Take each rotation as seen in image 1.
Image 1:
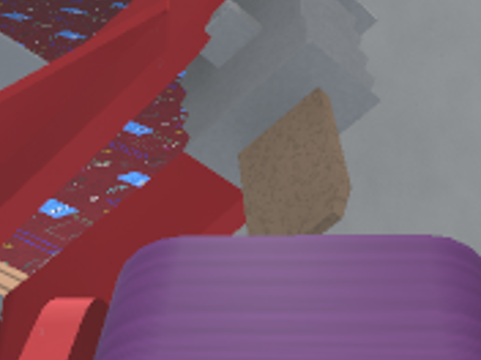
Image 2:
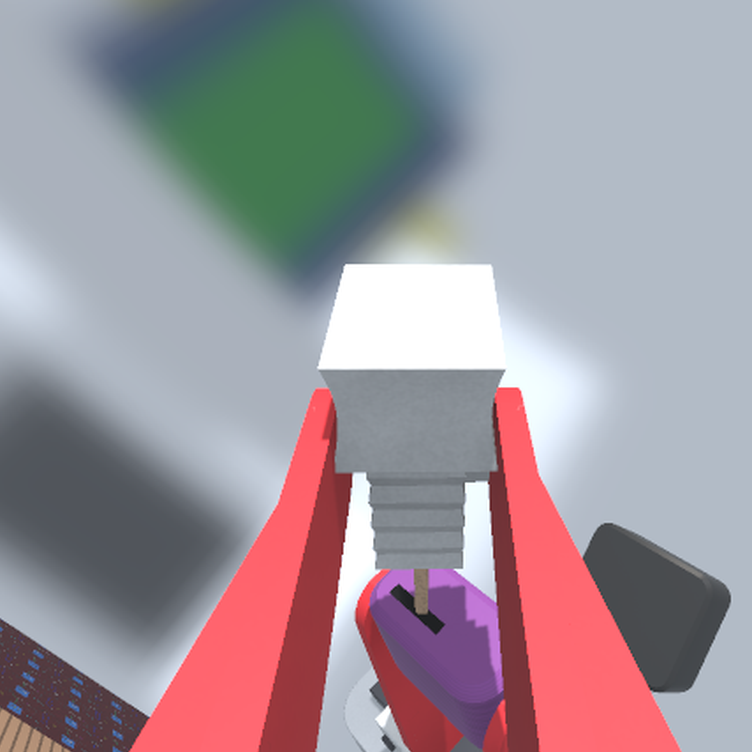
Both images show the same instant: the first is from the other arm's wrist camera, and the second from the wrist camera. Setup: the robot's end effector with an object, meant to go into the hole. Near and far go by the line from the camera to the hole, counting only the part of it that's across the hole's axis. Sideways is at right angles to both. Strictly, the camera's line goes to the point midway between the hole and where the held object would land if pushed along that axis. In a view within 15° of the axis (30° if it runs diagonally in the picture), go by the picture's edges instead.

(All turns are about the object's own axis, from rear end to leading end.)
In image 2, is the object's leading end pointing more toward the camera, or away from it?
away
